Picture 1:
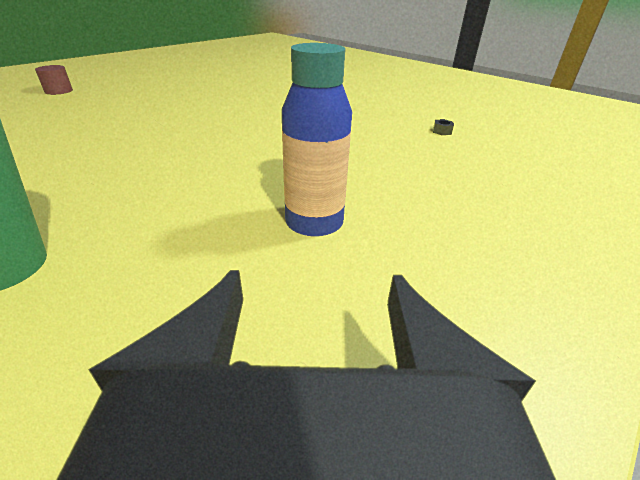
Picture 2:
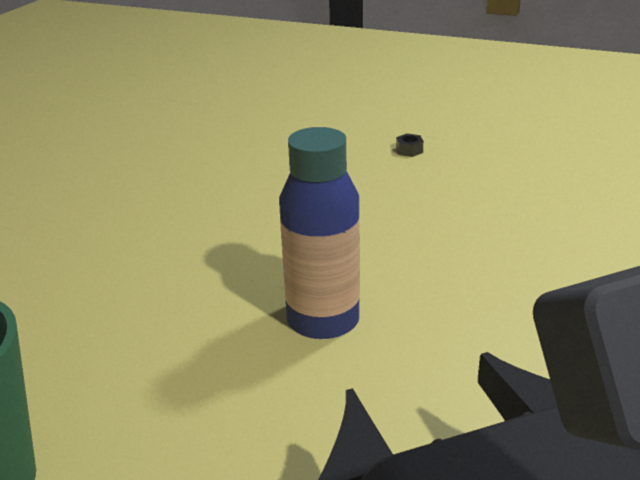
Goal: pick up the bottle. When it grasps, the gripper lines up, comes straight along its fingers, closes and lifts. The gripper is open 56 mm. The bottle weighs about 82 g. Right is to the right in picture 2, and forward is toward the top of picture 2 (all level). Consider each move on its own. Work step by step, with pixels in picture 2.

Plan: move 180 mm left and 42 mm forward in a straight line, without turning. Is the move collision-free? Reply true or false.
Path of the gripper's tip: (416, 384) to (8, 329)
Height above the table: 44 mm to 44 mm
After 127 mm, a finger hits the cup at (4, 406).
Answer: false

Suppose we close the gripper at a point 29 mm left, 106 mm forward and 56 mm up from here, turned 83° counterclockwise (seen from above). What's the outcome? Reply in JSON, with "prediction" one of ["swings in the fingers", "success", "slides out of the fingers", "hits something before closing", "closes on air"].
Open fingertips: (324, 125) and (351, 173)
Their height above the table: 100 mm
Way in: clear.
The fingers overlap it by 4 mm from their tips.
They meet a corner or a slope.
That's too steep for friction to hold.
Answer: {"prediction": "slides out of the fingers"}

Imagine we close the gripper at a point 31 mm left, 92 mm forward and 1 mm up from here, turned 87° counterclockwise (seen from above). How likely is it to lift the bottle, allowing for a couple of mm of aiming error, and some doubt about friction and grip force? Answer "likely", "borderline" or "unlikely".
Open fingertips: (320, 232) and (353, 290)
Their height above the table: 45 mm
Way in: a finger hits the bottle at (337, 239).
Answer: unlikely

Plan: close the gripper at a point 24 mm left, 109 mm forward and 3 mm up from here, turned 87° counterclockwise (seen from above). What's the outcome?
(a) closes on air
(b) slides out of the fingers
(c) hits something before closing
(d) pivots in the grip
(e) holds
Open fingertips: (333, 212) and (367, 266)
Their height above the table: 47 mm
Way in: clear.
The fingers overlap it by 4 mm from their tips.
They meet a corner or a slope.
That's too steep for friction to hold.
Answer: b

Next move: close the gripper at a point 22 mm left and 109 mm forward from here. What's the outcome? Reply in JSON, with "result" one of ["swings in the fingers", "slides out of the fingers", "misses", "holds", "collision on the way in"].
Open fingertips: (302, 252) and (401, 231)
Their height above the table: 44 mm
Way in: a finger hits the bottle at (310, 257).
Answer: {"result": "collision on the way in"}
